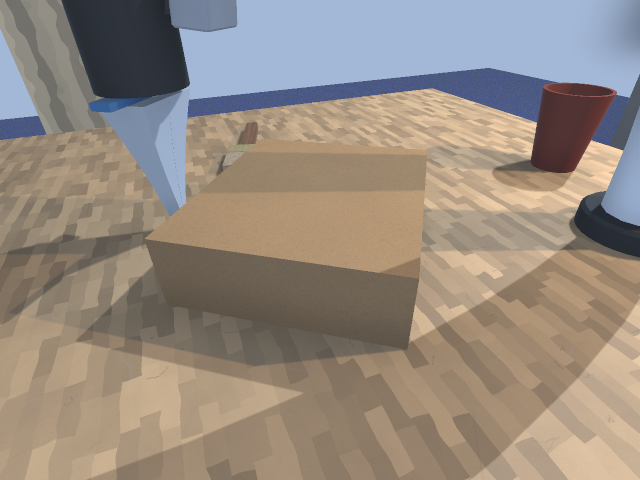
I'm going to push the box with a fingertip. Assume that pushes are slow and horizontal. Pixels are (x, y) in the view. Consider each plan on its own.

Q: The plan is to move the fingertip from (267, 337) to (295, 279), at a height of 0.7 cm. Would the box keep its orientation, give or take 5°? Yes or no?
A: Yes

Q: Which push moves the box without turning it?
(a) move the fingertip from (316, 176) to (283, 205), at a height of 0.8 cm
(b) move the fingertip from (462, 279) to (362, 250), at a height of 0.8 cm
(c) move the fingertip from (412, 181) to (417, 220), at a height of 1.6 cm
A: (b)

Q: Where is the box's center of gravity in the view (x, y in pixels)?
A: (315, 216)

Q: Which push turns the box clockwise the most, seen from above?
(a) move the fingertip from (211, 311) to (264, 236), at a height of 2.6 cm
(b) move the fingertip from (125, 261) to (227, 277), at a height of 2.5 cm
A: (a)

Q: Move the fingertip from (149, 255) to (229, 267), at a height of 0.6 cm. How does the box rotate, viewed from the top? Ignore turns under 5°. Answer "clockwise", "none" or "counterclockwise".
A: counterclockwise

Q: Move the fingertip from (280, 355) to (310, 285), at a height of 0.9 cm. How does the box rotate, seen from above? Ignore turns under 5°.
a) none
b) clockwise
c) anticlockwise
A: a

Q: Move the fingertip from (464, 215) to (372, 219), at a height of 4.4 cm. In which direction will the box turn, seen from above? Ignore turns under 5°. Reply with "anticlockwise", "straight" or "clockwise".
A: clockwise

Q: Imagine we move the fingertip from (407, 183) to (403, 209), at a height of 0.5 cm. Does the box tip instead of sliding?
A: No

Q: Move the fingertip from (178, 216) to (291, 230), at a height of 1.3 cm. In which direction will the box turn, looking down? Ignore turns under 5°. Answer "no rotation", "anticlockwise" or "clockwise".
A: no rotation
